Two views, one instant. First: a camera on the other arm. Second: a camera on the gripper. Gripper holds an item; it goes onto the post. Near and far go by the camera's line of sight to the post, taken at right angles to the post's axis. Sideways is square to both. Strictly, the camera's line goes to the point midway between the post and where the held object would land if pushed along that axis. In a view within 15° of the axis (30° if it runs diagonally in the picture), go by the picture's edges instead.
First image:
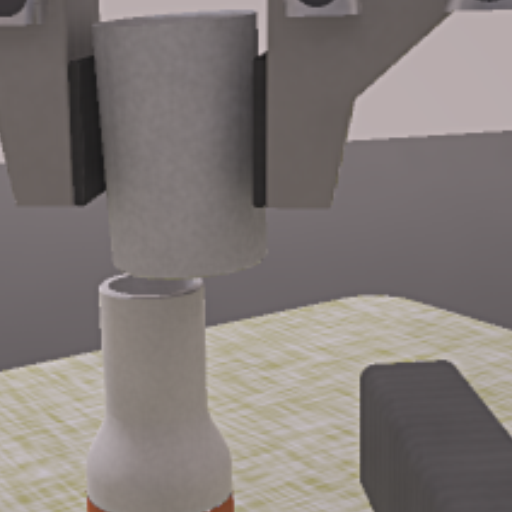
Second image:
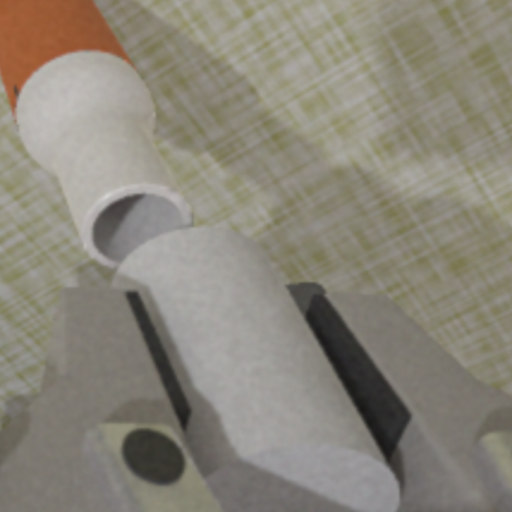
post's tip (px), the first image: [151, 283]
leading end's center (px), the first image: [190, 258]
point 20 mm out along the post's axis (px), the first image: [144, 108]
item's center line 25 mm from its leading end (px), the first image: [174, 25]
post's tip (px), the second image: [137, 229]
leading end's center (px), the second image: [189, 284]
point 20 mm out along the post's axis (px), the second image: [204, 372]
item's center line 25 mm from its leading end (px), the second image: [285, 501]
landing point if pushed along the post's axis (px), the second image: [177, 259]
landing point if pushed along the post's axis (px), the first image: [191, 293]
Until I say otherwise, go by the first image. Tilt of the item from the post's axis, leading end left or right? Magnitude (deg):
right, 2 degrees
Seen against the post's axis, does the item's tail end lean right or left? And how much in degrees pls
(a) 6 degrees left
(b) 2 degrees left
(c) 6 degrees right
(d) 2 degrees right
b
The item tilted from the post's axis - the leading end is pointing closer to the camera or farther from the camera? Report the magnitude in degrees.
farther, 2 degrees
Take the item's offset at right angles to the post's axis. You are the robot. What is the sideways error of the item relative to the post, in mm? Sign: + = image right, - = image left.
+4.5 mm
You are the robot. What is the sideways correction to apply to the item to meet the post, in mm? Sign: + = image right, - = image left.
-4.5 mm
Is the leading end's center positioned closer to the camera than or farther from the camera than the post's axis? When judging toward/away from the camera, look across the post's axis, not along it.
closer
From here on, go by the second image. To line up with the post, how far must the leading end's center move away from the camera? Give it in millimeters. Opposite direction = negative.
-6.3
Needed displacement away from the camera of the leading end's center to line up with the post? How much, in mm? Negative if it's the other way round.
-6.3
